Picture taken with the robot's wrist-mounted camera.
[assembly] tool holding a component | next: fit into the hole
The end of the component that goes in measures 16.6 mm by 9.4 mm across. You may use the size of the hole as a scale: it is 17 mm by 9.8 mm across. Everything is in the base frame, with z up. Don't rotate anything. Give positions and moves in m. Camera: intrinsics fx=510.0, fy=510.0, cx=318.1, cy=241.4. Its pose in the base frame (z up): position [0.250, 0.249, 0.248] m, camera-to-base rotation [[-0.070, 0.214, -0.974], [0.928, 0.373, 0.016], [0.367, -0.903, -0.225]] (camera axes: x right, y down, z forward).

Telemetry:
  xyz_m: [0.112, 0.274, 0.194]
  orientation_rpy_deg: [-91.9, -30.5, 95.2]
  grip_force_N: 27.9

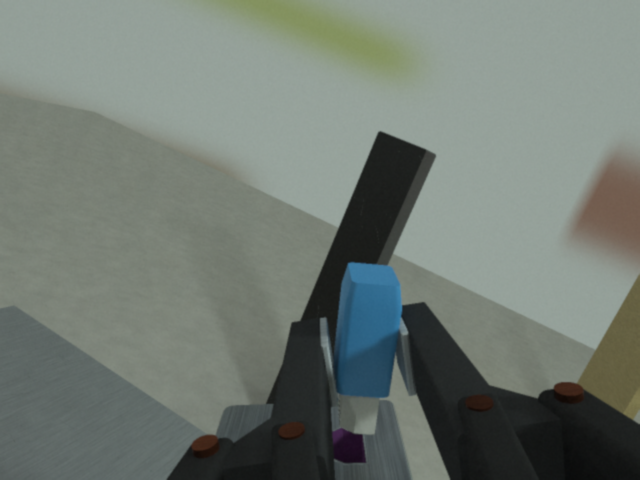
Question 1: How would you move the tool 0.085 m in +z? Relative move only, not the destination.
[0.000, 0.000, 0.085]
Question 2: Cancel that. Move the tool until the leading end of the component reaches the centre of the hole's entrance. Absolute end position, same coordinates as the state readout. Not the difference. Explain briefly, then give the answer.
Now at [0.112, 0.274, 0.194]
Move by [-0.002, 0.002, -0.010]
x: 0.112 - 0.002 = 0.110
y: 0.274 + 0.002 = 0.276
z: 0.194 - 0.010 = 0.184
So: [0.110, 0.276, 0.184]
